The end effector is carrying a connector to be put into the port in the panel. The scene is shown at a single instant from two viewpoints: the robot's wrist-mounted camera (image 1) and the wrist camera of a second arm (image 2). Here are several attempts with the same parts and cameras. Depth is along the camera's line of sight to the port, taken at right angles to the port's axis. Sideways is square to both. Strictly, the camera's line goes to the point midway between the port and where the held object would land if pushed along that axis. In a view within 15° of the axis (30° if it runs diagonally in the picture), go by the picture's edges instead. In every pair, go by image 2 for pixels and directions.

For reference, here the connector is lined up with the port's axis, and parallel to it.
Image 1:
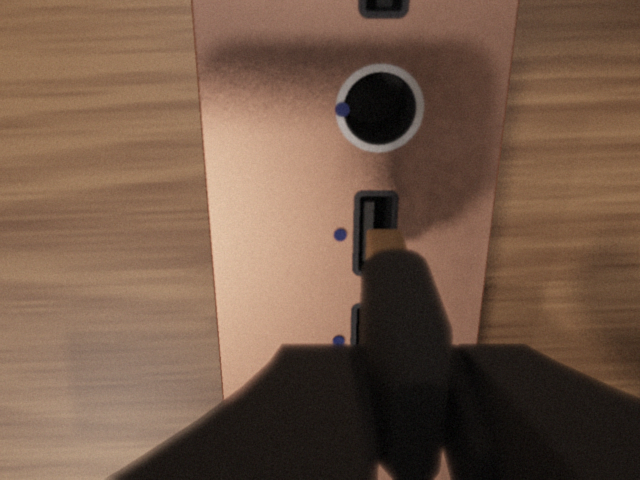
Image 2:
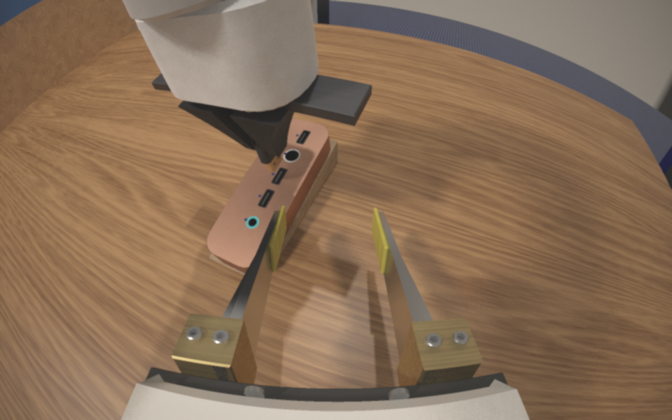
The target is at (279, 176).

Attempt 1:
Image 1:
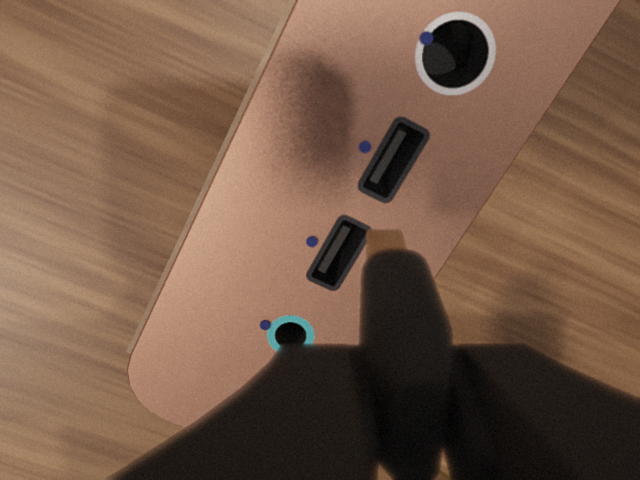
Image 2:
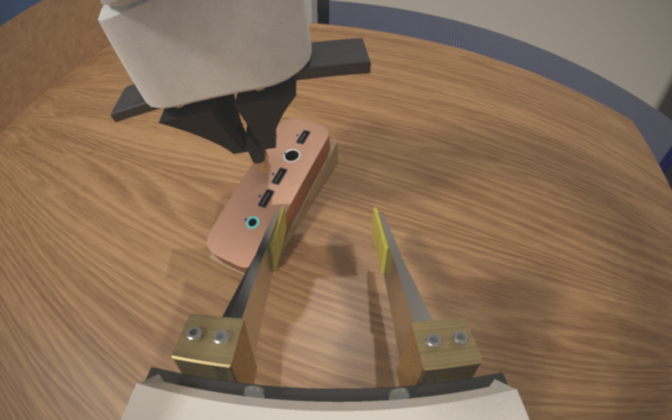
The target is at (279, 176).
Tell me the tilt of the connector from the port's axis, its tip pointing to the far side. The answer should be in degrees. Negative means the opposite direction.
0

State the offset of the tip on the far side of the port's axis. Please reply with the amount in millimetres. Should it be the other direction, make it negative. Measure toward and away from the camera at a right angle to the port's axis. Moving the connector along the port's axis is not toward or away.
-6.4

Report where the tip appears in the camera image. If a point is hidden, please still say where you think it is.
(264, 164)

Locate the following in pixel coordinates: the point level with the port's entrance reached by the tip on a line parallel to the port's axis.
(273, 186)

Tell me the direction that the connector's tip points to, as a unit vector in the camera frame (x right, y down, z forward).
[0.06, 0.47, 0.88]

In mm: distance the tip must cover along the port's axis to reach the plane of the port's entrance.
23.9 mm
